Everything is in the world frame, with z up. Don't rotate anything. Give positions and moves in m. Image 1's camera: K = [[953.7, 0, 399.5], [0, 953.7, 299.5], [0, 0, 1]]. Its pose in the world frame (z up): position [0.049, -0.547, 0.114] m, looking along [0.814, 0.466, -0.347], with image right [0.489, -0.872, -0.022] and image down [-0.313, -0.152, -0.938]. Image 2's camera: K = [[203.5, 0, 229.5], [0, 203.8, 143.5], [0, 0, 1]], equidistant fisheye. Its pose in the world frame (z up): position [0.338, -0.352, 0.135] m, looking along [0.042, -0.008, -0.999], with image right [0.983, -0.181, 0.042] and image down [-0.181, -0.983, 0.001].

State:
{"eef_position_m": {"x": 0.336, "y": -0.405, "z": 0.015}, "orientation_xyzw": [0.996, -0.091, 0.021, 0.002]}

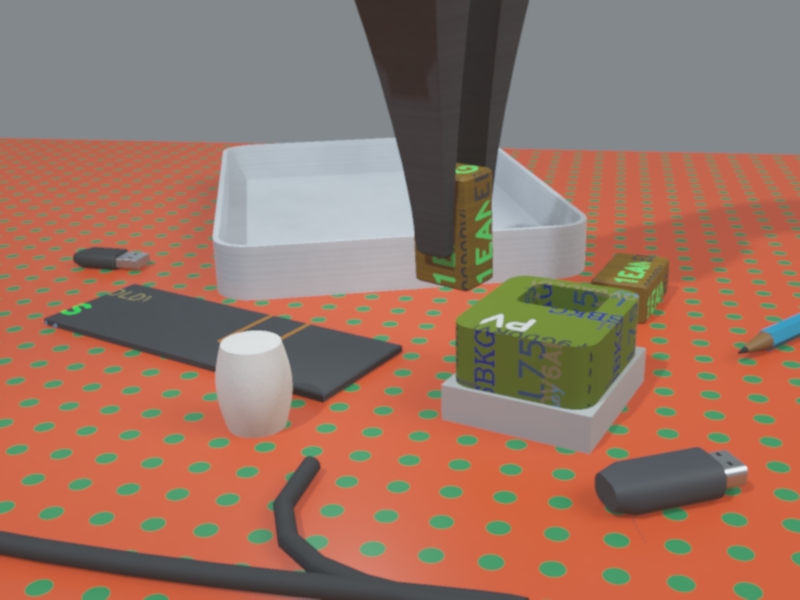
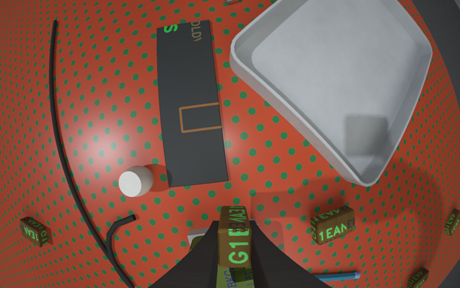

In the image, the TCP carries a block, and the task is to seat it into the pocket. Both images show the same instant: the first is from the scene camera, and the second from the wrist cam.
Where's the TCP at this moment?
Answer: {"x": 0.336, "y": -0.405, "z": 0.015}

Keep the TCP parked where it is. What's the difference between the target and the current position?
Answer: {"x": 0.000, "y": 0.000, "z": 0.000}

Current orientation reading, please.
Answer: [0.996, -0.091, 0.021, 0.002]
